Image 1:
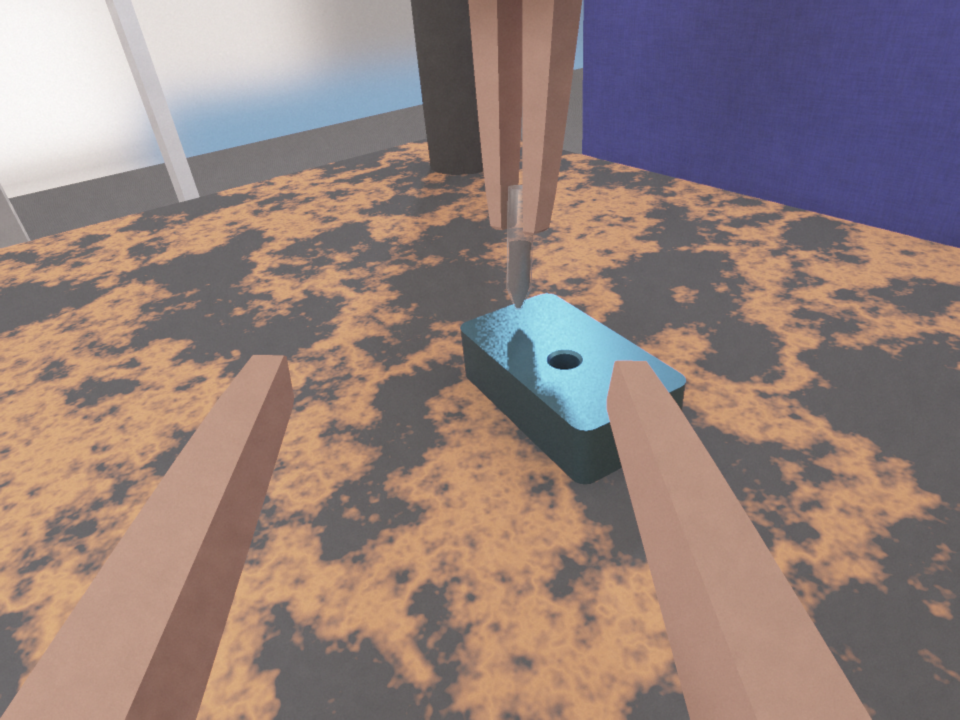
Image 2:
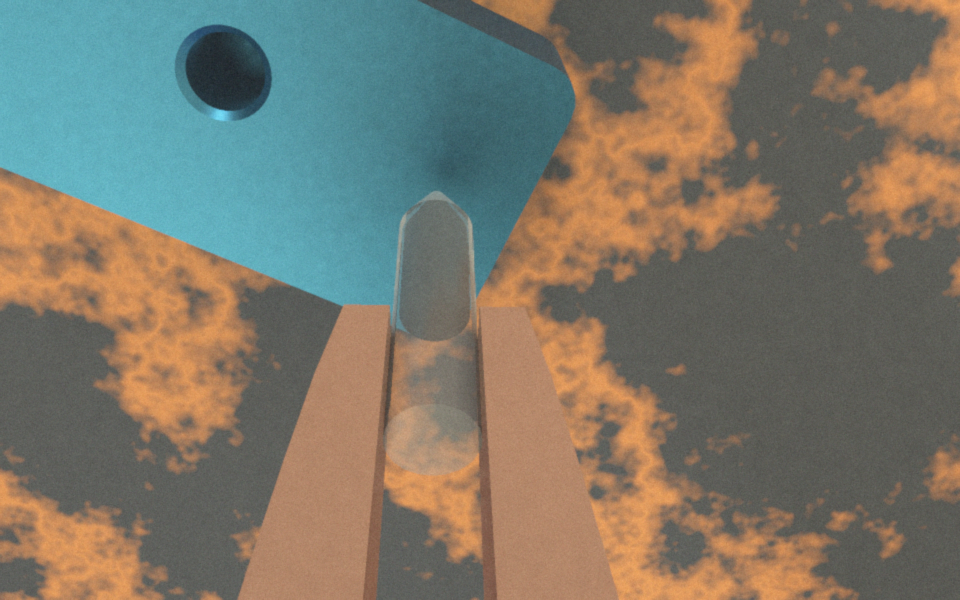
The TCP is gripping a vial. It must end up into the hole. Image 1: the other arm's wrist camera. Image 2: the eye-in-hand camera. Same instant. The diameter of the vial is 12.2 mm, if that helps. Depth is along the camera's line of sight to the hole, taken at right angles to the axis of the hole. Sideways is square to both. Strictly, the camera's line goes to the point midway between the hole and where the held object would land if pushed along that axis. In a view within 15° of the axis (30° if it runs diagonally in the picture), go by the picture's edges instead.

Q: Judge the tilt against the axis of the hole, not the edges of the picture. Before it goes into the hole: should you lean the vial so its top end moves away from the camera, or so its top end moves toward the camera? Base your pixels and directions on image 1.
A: toward
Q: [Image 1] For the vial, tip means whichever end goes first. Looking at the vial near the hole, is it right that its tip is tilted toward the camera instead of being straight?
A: Yes
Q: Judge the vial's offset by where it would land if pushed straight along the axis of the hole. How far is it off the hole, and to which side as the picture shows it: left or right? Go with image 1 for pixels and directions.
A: 20.9 mm to the left
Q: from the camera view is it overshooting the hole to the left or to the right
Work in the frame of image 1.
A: to the left
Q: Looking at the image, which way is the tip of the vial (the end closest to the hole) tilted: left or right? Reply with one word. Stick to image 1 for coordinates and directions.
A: left
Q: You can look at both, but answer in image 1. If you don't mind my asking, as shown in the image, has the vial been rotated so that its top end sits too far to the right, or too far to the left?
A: Its top end sits 4° too far to the right.
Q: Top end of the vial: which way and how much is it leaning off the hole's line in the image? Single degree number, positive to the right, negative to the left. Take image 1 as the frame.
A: 4°
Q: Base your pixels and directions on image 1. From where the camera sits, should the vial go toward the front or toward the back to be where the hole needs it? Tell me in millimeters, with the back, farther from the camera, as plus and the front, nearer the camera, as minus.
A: -35.9 mm
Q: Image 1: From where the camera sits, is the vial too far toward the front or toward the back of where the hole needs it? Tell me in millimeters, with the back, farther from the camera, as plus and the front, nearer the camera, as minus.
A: +35.9 mm
